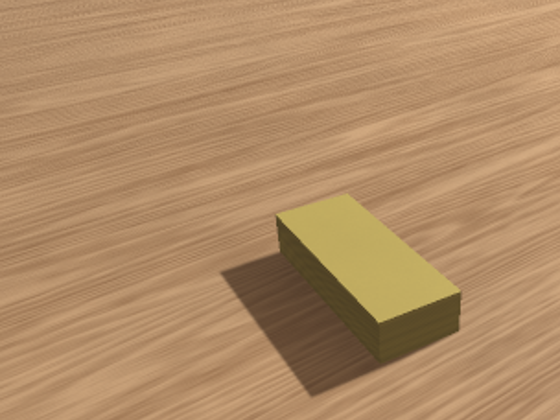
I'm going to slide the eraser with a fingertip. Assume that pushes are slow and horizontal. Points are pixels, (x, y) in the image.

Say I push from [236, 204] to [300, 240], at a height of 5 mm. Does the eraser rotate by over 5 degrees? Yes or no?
No
